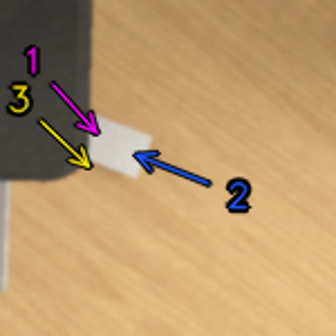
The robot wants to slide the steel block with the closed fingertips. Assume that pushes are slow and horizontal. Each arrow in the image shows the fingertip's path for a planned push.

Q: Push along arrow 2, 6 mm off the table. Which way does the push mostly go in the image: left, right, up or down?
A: left

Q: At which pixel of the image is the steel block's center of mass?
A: [107, 143]

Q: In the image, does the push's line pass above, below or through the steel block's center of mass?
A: Through it

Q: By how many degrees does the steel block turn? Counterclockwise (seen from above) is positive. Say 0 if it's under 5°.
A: 0
